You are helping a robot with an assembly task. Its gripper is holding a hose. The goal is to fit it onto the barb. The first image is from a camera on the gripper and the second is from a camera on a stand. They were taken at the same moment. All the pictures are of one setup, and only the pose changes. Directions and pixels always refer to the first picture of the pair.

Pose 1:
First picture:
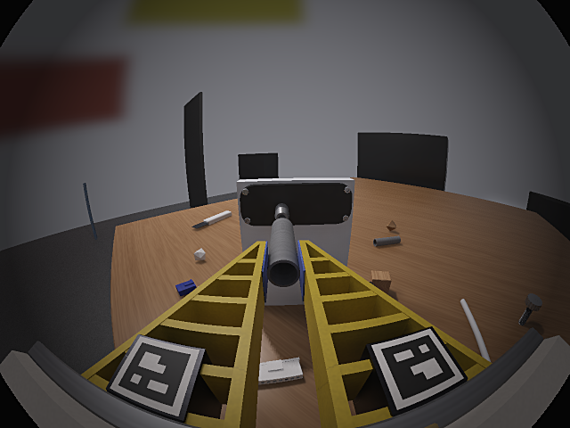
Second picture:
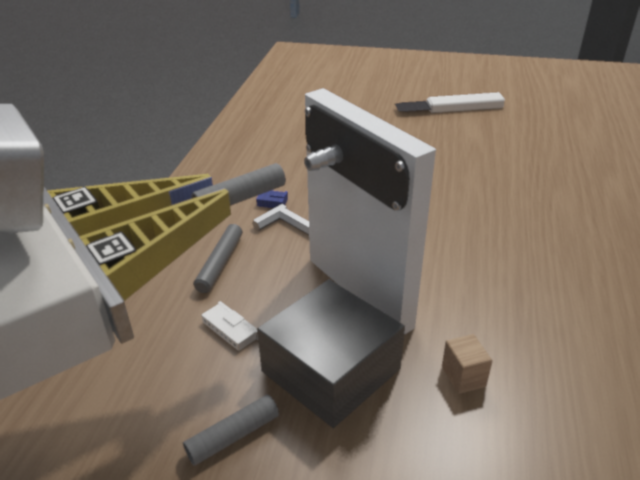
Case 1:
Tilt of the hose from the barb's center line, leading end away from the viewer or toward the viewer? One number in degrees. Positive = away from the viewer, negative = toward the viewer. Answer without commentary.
0
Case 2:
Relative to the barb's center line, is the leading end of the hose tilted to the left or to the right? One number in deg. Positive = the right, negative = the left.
0
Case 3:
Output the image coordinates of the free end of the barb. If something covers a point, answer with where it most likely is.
[282, 218]

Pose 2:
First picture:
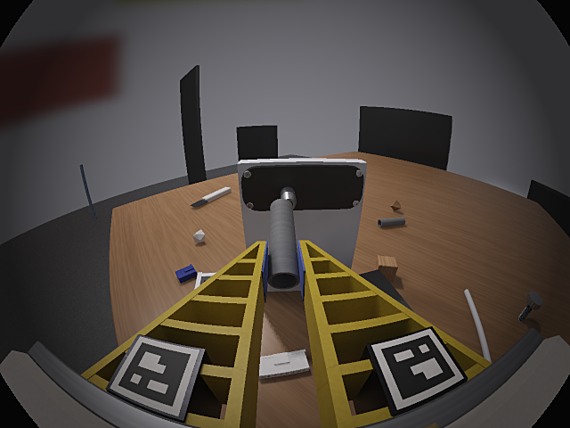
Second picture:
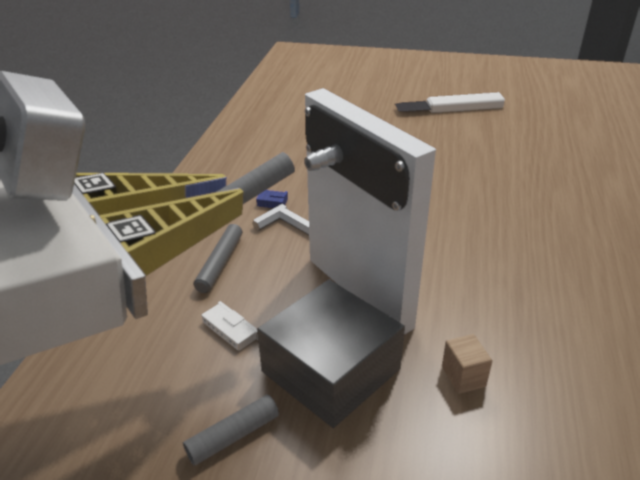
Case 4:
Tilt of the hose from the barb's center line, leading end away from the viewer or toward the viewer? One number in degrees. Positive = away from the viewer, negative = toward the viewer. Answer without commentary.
-13
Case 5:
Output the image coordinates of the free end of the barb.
[288, 204]
